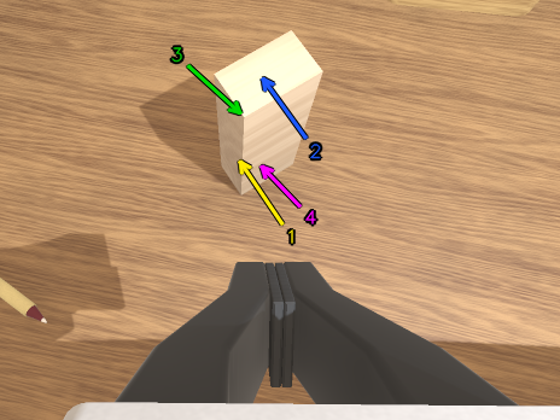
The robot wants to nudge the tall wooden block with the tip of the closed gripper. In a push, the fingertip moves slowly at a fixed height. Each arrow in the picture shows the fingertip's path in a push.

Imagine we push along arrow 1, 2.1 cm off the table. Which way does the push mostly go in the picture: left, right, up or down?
up

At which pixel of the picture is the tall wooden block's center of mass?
(261, 128)

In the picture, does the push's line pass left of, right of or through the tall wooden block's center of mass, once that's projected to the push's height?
Left of it

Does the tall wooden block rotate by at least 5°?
Yes.
